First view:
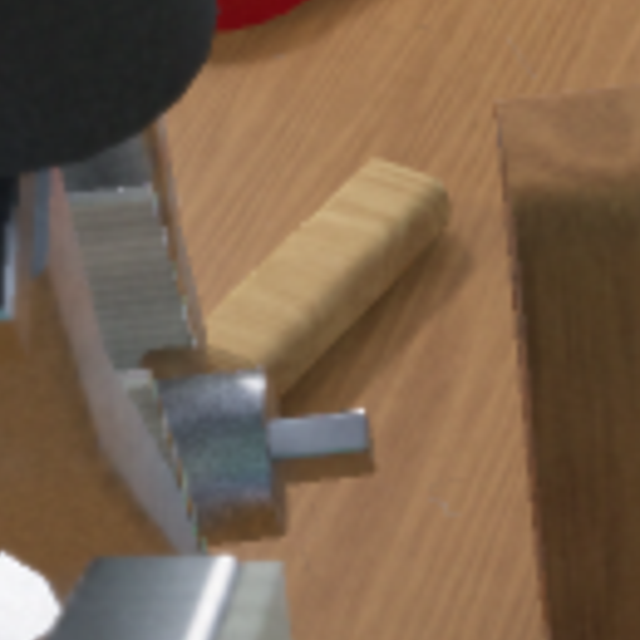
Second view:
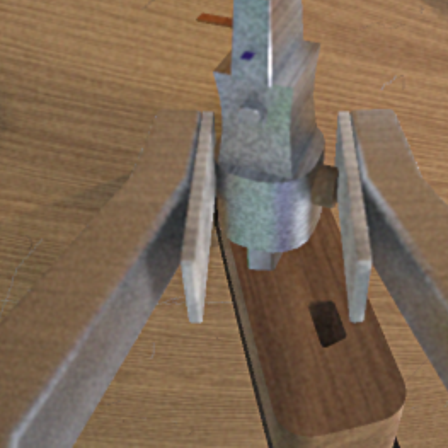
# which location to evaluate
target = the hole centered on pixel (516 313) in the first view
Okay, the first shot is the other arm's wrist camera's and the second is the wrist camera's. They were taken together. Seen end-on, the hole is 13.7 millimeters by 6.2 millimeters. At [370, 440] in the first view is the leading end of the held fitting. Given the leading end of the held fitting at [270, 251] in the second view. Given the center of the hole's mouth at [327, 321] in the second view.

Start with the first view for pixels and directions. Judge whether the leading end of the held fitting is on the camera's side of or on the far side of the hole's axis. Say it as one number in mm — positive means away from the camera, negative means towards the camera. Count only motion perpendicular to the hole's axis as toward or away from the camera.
-2.8
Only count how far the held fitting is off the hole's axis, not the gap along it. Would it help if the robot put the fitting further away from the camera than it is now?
Yes
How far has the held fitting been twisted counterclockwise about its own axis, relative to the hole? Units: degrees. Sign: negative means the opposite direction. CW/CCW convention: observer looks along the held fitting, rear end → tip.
-33
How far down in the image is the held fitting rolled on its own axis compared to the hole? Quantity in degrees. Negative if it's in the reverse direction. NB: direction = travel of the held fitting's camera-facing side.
33
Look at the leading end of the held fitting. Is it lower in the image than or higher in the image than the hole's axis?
lower
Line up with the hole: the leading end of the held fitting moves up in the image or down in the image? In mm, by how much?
12.9 mm up
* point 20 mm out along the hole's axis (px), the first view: [349, 333]
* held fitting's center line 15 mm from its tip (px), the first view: [240, 456]
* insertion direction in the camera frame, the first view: [0.98, -0.11, 0.15]
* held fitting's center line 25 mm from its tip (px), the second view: [269, 160]
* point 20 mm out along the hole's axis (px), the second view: [330, 264]
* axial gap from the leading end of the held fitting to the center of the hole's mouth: 18.8 mm
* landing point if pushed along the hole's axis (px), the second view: [272, 304]
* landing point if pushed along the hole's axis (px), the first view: [529, 420]
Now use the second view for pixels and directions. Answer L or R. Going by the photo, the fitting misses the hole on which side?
L
